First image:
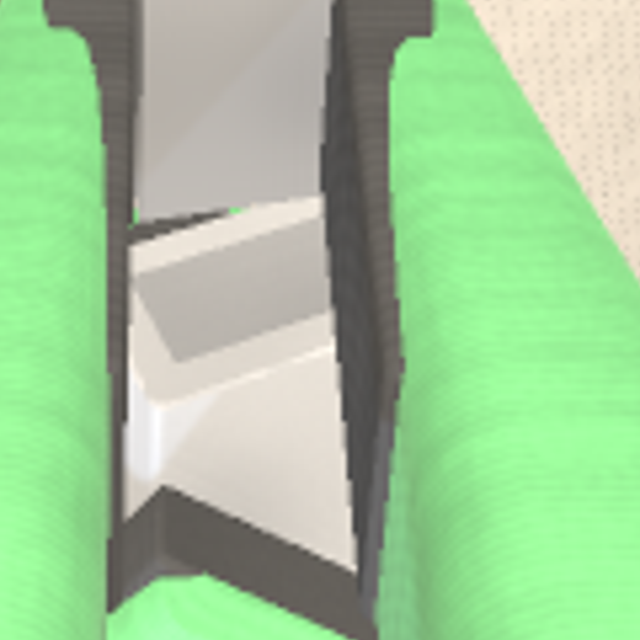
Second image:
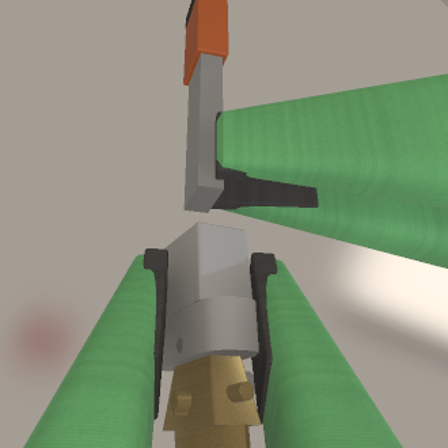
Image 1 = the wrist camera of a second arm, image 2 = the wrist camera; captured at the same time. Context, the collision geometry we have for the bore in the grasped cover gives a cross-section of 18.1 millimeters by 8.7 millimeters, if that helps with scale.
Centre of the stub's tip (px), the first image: [244, 166]
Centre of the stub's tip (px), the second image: [203, 200]
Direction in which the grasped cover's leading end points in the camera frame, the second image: [-0.02, -0.82, 0.57]
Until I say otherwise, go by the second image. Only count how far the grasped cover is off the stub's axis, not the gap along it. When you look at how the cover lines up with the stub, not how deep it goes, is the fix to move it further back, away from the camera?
No
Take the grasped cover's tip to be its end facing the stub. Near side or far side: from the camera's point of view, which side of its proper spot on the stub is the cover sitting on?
Far side
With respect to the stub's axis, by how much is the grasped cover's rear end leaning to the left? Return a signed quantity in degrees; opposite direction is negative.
-3
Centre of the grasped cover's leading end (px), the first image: [261, 282]
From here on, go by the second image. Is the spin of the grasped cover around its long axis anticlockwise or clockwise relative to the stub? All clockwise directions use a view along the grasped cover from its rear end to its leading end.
Clockwise
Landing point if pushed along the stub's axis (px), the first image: [268, 164]
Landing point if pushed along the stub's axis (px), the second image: [202, 202]
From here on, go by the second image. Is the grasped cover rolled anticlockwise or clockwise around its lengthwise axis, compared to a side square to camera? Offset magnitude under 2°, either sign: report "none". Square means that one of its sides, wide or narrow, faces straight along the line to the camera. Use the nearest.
Clockwise
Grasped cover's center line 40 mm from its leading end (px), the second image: [208, 410]
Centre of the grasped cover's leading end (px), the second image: [201, 241]
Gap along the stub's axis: 11.6 mm
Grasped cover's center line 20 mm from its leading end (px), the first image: [251, 479]
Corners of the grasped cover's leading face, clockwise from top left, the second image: [159, 251], [197, 221], [247, 229], [204, 258]
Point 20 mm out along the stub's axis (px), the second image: [202, 269]
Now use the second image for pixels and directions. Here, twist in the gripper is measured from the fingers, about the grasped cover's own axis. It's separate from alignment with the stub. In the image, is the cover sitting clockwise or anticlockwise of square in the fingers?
clockwise
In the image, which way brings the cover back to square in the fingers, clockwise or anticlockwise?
anticlockwise
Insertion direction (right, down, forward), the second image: [0.03, -0.82, 0.57]
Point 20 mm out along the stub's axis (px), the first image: [234, 364]
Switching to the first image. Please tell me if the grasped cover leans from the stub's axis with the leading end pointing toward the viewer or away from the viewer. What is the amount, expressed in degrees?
Away, 3°
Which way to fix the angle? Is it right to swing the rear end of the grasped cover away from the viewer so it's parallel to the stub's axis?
Yes
